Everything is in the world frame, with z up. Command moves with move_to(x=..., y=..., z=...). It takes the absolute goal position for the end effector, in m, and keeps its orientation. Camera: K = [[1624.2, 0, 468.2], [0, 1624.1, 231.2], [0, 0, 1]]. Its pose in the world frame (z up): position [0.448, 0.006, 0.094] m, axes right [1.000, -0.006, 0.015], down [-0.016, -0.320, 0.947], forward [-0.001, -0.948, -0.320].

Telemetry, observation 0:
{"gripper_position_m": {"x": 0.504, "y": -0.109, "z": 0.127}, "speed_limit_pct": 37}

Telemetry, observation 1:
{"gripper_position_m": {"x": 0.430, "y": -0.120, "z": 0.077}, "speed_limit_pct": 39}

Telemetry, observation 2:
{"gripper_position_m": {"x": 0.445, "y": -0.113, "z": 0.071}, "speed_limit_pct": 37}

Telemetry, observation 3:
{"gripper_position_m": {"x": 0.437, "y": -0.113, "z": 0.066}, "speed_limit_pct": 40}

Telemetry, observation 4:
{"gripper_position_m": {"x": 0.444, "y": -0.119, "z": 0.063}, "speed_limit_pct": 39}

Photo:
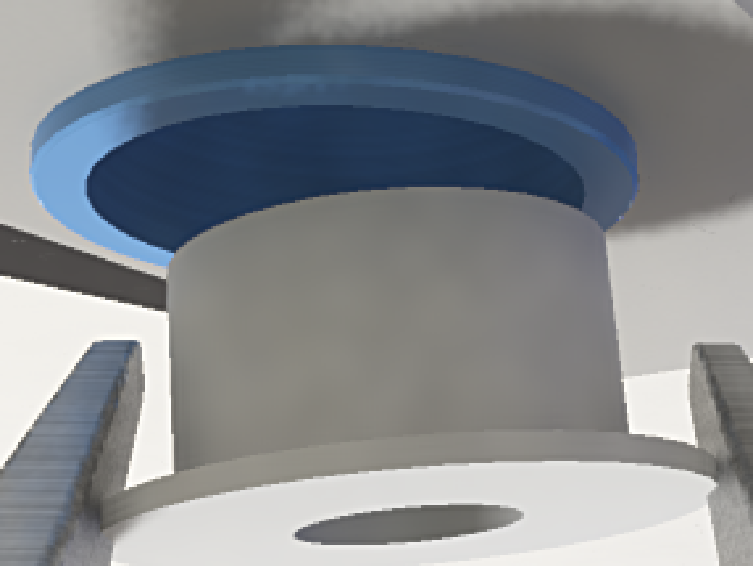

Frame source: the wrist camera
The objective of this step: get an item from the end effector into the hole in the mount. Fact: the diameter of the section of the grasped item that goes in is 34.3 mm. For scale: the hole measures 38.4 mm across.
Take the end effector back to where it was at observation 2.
move_to(x=0.445, y=-0.113, z=0.071)
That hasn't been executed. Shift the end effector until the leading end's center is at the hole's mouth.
move_to(x=0.440, y=-0.116, z=0.059)
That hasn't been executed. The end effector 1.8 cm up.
move_to(x=0.444, y=-0.119, z=0.081)
